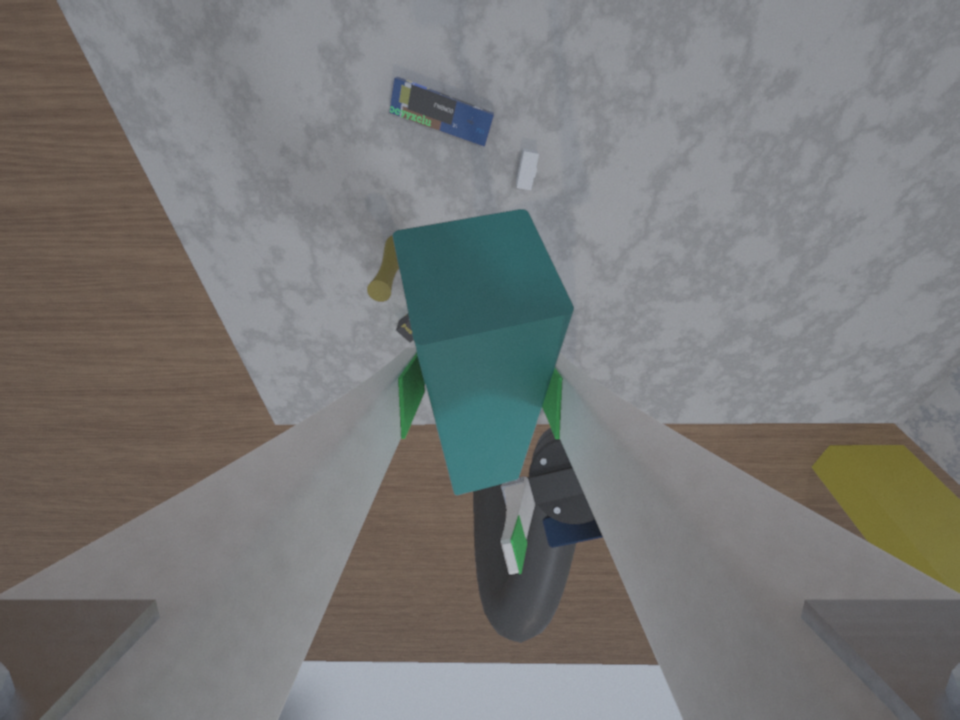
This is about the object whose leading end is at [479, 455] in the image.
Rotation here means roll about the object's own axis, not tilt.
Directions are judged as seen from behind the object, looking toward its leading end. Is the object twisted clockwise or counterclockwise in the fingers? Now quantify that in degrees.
14° counterclockwise

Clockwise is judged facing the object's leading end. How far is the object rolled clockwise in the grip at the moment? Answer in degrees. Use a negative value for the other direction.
+14
